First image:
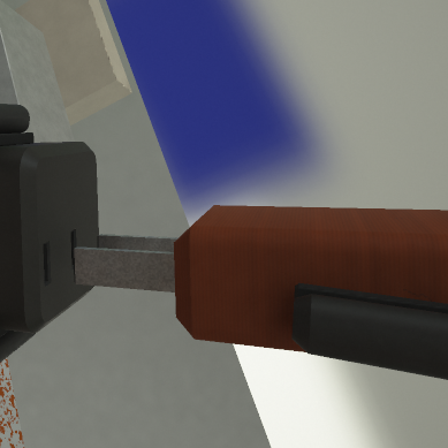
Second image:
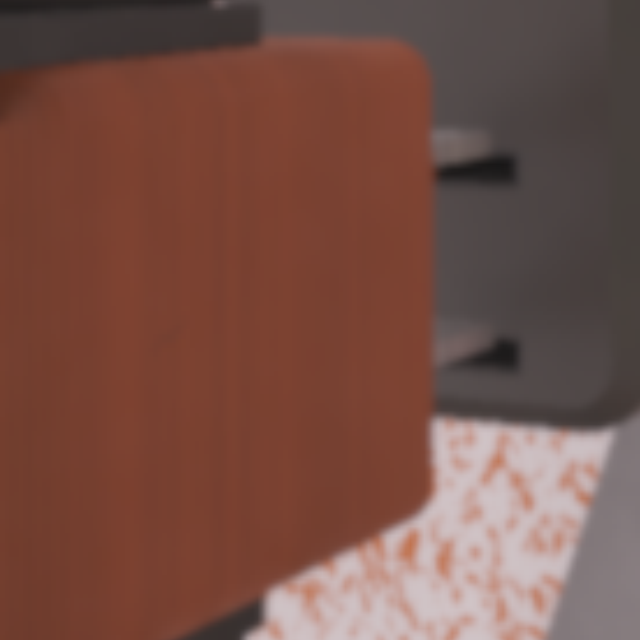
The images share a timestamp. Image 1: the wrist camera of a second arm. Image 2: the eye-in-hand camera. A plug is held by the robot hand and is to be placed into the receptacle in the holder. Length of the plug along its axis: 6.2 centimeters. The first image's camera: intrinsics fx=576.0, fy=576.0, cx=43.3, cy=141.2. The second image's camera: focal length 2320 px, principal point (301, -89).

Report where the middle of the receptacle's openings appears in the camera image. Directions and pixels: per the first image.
(61, 255)
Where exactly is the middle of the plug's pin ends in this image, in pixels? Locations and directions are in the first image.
(86, 257)
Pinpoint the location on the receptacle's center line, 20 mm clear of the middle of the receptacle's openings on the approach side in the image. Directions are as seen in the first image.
(168, 262)
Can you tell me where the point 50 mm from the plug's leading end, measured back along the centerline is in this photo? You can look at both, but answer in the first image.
(398, 277)
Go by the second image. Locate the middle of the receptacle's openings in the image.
(471, 260)
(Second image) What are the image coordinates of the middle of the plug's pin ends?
(451, 235)
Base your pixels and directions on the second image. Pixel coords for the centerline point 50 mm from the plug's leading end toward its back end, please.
(20, 346)
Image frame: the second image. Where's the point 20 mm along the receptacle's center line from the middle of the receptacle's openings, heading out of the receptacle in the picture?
(337, 299)
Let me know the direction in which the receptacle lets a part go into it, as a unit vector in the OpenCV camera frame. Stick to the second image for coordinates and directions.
[0.48, 0.01, 0.88]
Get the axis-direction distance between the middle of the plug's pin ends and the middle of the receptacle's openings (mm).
4.3 mm
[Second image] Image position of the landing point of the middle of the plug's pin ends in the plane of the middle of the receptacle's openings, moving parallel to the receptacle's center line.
(477, 228)
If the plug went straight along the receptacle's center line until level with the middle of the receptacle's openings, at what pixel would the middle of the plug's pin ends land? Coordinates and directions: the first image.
(65, 256)
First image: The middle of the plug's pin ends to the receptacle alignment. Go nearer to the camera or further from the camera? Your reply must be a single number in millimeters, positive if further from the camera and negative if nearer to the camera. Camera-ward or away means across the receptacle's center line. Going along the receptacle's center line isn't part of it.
-2.2
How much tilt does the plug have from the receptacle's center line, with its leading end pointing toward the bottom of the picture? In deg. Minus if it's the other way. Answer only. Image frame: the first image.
0
